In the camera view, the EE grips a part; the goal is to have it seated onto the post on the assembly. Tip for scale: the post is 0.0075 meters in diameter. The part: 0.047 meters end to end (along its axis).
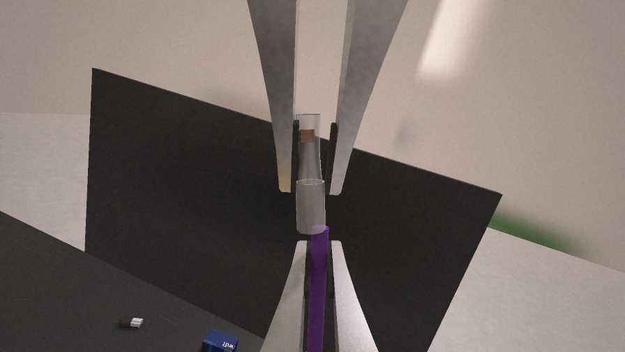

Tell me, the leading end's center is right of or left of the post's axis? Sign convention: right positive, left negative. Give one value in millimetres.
-3.9
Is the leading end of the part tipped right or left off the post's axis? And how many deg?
4 degrees right
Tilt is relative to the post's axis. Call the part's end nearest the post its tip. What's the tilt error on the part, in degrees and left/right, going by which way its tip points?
4° right
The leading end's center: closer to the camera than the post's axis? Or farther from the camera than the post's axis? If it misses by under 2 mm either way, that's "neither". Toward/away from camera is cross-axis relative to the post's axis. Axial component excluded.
Closer
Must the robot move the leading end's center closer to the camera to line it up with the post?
No
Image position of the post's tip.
(320, 227)
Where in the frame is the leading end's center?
(311, 229)
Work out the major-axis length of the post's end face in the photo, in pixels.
17
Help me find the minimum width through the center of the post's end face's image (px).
6
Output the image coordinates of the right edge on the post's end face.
(328, 227)
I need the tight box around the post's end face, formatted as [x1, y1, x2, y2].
[311, 224, 328, 230]
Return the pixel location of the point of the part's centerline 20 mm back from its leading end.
(310, 182)
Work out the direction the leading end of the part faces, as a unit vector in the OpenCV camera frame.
[0.02, 0.98, 0.19]
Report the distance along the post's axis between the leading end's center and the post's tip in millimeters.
1.3 mm
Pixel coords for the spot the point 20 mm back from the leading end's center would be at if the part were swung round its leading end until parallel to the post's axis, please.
(313, 182)
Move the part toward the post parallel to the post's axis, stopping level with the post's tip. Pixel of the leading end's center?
(311, 232)
